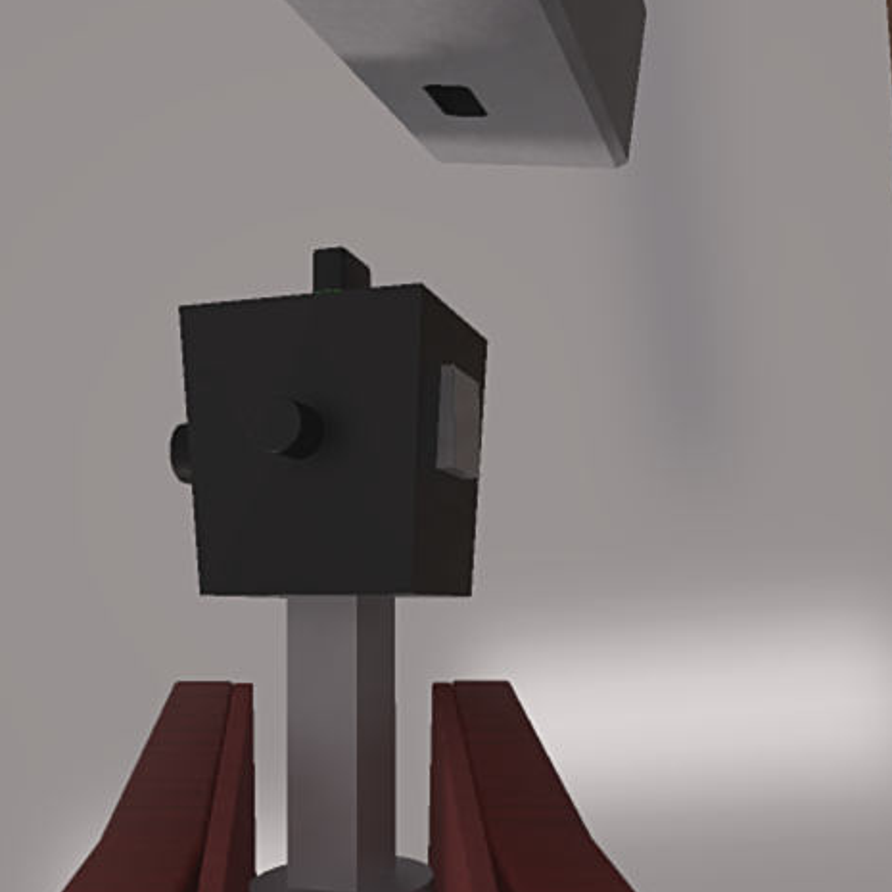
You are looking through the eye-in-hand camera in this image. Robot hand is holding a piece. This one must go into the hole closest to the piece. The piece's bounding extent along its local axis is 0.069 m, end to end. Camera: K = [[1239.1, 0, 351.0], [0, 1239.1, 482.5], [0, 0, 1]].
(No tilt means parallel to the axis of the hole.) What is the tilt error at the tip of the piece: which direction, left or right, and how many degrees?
Left, 7°

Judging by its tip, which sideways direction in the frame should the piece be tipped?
Right

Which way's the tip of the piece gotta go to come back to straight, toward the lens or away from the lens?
Toward

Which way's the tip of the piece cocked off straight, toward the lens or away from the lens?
Away

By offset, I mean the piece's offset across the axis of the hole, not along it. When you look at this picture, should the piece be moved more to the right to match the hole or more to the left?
right

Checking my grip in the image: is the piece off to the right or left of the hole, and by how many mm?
Left, 8 mm

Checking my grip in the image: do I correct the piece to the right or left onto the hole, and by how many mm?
Right, 8 mm

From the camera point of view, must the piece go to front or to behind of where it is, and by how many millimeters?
To behind, 1 mm

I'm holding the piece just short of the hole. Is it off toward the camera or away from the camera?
It's off toward the camera.

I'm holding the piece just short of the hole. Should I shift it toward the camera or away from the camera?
I should shift it away from the camera.
